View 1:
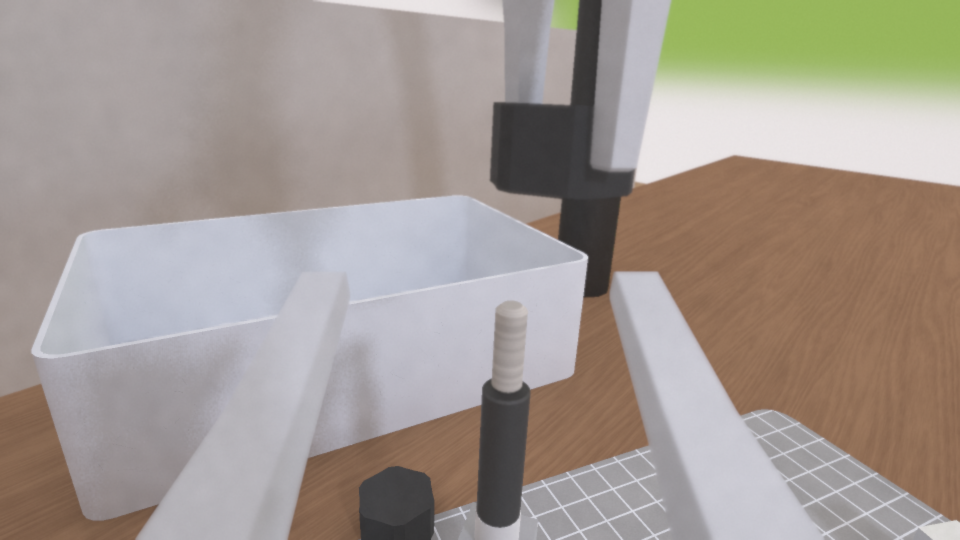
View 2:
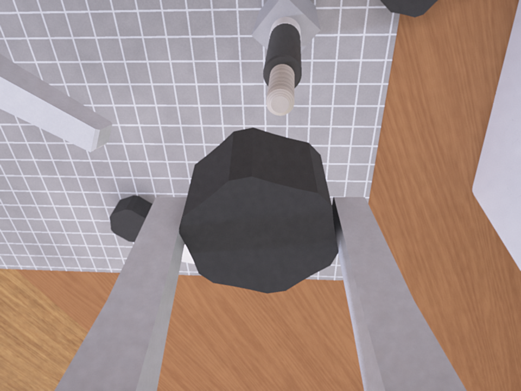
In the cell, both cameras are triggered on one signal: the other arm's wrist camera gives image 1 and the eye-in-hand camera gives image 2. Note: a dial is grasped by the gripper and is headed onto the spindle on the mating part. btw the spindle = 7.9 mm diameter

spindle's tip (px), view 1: [512, 304]
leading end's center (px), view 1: [558, 187]
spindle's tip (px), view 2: [280, 104]
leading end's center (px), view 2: [260, 187]
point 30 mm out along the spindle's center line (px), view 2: [275, 161]
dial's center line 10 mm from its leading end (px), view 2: [260, 216]
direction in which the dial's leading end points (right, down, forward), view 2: [0.00, -0.62, 0.78]
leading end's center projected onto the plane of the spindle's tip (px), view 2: [267, 129]
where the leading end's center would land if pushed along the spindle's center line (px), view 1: [547, 306]

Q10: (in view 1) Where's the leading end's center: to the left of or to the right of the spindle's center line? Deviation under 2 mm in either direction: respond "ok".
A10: right

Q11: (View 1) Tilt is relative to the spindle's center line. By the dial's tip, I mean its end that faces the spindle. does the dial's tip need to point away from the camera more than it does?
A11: yes

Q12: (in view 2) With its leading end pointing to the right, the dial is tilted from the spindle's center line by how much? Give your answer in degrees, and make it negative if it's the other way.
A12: -4

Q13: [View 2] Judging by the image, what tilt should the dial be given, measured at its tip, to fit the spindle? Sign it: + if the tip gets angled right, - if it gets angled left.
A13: 4°
